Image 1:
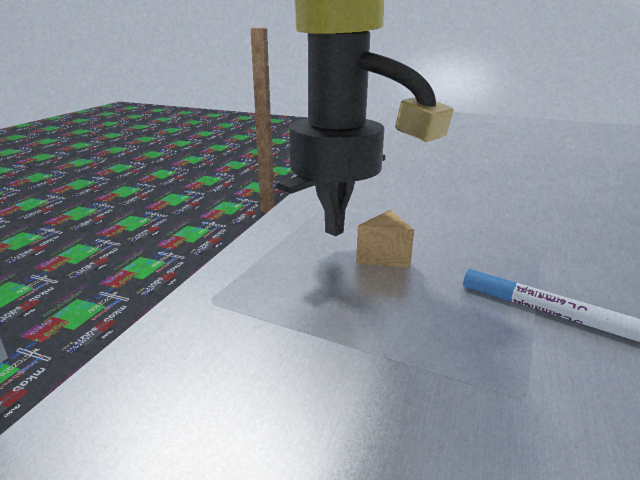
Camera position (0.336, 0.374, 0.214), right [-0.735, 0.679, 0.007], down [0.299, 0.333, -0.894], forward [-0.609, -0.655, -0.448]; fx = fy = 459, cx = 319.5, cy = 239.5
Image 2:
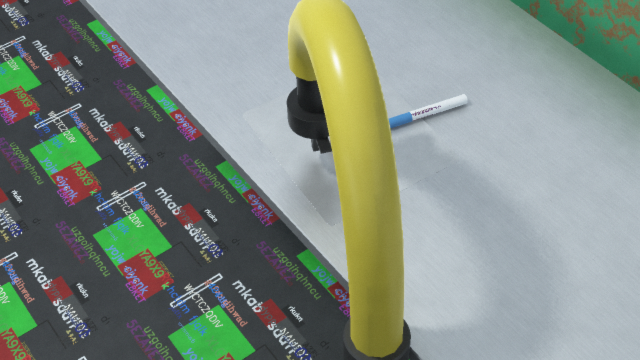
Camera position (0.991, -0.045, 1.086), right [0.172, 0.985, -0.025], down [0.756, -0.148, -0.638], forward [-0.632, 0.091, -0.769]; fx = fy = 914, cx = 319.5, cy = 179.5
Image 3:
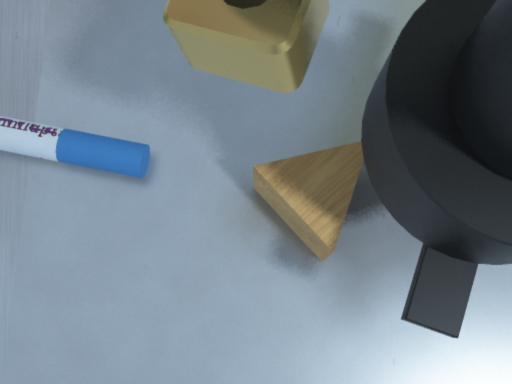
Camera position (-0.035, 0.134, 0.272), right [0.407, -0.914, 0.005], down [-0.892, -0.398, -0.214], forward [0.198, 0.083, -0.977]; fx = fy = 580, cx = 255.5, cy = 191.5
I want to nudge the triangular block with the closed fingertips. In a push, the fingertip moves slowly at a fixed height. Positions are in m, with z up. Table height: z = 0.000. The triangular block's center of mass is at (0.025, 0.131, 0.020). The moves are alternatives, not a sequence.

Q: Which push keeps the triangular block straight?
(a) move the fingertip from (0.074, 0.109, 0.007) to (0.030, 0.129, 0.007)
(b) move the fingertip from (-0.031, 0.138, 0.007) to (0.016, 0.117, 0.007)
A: (a)

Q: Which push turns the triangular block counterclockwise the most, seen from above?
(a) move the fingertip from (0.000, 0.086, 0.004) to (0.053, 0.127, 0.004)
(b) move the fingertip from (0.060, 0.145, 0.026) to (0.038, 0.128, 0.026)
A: (a)
